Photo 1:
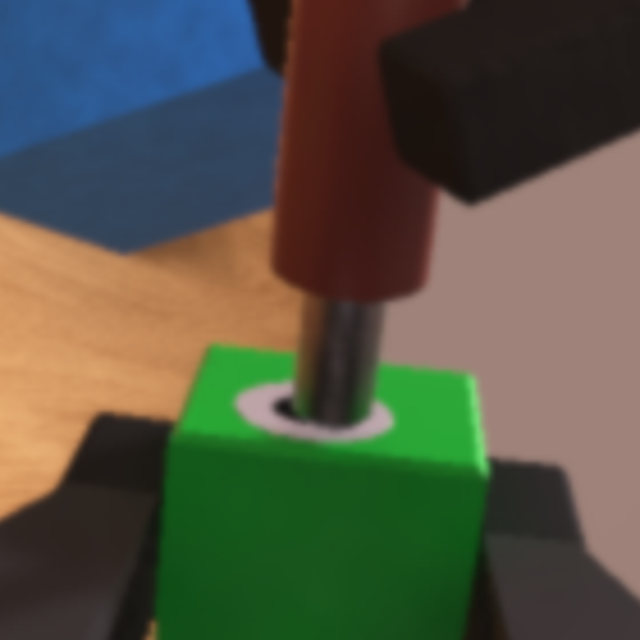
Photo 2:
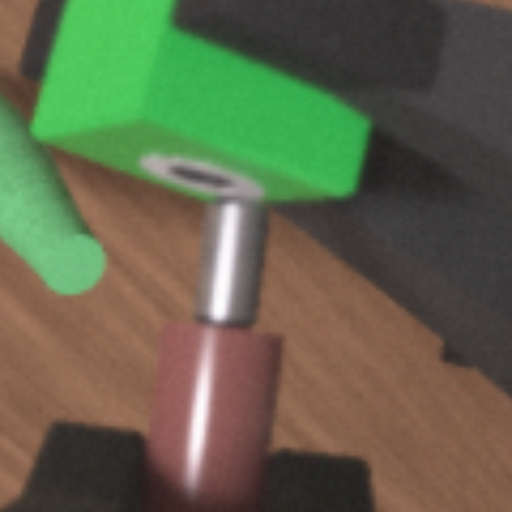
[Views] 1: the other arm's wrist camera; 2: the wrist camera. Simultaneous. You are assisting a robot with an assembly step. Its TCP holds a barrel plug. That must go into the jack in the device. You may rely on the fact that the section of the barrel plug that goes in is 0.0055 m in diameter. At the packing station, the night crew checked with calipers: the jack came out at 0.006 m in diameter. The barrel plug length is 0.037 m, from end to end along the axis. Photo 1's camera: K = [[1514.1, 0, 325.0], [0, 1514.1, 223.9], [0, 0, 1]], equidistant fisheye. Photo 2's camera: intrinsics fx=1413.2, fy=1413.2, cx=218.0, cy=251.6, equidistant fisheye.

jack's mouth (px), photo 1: [314, 411]
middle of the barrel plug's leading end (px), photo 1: [330, 416]
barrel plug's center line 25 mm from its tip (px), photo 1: [373, 58]
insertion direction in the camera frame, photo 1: [-0.11, 0.97, 0.24]
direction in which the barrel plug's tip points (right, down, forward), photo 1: [-0.10, 0.92, 0.37]
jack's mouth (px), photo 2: [202, 177]
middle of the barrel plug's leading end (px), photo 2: [239, 199]
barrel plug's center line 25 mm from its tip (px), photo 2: [203, 494]
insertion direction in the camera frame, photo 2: [0.24, -0.96, 0.15]
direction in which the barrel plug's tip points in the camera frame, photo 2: [0.12, -0.99, 0.08]
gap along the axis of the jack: 1.0 mm
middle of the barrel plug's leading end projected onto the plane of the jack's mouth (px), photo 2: [242, 189]
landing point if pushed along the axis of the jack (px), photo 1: [329, 430]

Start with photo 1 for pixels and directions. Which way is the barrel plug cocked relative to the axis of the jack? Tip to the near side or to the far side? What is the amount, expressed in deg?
far side, 8.3°

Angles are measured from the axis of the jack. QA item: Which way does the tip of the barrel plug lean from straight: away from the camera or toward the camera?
The tip leans 8.3° away from the camera.

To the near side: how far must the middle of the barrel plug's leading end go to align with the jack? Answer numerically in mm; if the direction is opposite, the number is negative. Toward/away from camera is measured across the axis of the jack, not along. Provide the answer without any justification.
-3.3

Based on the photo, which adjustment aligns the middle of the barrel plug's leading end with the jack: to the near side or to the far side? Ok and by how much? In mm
far side, 3.3 mm
